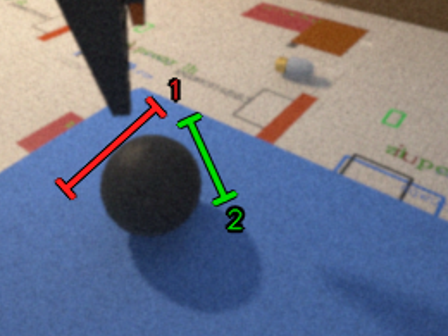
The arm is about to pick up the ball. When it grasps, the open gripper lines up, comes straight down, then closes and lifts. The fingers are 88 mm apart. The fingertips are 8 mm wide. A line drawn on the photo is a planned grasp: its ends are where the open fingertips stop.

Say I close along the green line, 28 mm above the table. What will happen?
The fingers miss it, and close on air.
